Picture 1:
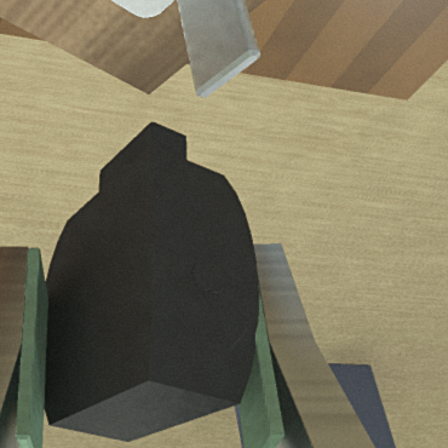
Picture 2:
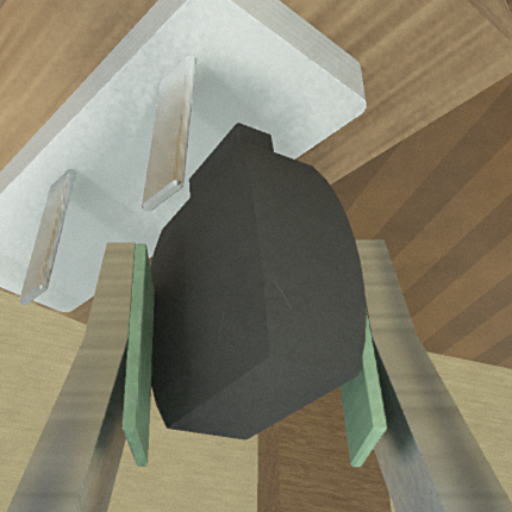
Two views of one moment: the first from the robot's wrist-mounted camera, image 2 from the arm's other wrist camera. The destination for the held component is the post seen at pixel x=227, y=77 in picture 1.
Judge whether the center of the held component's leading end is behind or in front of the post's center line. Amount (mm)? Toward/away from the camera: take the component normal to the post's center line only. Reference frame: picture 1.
behind, 14.5 mm
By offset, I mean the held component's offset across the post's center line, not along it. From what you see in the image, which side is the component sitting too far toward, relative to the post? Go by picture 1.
The left
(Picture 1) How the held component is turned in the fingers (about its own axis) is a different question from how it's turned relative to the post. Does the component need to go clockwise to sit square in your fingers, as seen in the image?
No
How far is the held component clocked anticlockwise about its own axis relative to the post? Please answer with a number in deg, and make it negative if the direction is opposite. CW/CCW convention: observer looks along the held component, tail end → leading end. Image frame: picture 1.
+9
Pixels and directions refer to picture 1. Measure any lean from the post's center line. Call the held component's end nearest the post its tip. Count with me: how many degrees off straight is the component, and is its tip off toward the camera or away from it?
2 degrees, away from the camera.
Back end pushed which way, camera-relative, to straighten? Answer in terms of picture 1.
Away from the camera.
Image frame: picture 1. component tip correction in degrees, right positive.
-6
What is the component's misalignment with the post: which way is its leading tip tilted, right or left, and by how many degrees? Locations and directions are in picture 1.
Right, 6 degrees
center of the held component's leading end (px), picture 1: (141, 153)
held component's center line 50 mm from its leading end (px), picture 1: (137, 409)
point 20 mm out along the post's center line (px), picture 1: (250, 167)
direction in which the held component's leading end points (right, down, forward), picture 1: [0.06, -0.81, 0.58]
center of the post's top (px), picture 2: (161, 198)
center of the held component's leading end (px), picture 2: (228, 157)
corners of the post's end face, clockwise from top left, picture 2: (143, 209), (175, 184), (181, 187), (148, 212)
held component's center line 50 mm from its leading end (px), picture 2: (255, 397)
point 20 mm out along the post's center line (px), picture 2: (152, 273)
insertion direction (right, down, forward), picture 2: [0.07, -0.75, 0.65]
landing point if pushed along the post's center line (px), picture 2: (229, 148)
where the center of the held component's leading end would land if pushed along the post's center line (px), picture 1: (140, 143)
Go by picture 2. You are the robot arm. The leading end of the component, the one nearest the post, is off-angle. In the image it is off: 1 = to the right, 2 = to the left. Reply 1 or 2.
2
